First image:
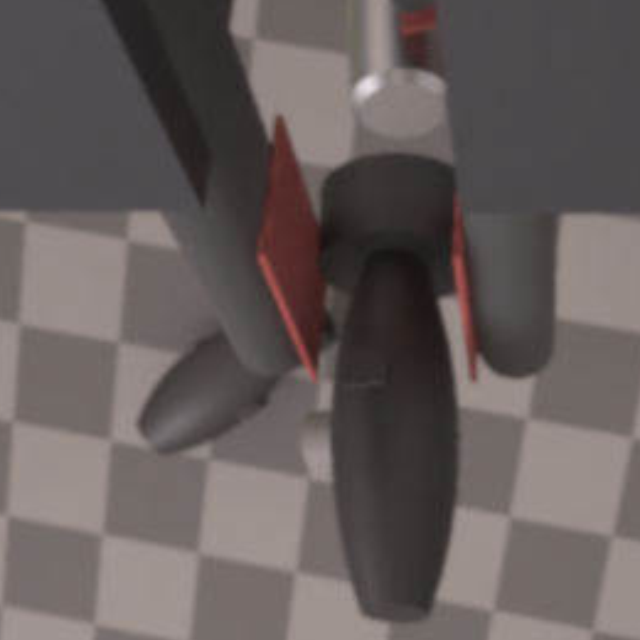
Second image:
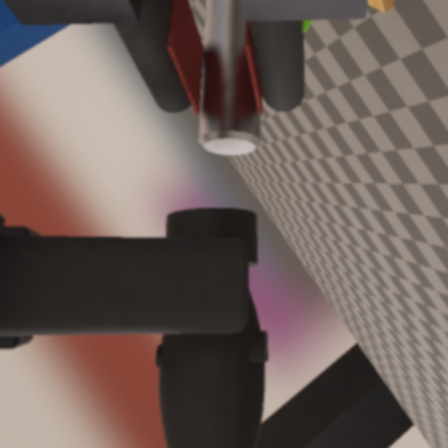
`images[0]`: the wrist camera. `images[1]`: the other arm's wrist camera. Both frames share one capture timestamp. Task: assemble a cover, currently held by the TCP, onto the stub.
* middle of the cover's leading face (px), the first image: x=398, y=194
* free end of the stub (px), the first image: x=402, y=111
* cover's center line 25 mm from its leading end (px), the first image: x=396, y=362
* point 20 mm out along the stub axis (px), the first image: x=408, y=228
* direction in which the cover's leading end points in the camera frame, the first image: [-0.02, -0.93, 0.37]
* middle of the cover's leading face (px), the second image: x=212, y=215
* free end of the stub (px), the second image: x=229, y=147
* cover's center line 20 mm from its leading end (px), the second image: x=212, y=304
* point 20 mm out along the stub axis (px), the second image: x=226, y=229
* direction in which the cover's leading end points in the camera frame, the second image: [-0.04, -0.95, 0.30]
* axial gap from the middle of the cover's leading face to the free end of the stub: 16.6 mm
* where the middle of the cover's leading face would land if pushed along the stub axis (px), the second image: x=215, y=147
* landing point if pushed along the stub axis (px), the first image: x=393, y=96
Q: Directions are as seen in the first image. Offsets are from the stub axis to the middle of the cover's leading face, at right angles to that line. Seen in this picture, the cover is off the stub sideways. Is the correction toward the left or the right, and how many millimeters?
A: Toward the right, 1.2 mm
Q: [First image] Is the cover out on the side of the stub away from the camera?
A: No
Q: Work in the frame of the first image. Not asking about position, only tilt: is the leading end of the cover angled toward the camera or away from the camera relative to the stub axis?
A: toward
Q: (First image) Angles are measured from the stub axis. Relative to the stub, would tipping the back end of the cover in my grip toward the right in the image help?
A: Yes
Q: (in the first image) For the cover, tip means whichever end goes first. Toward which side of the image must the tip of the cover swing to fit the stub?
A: Left
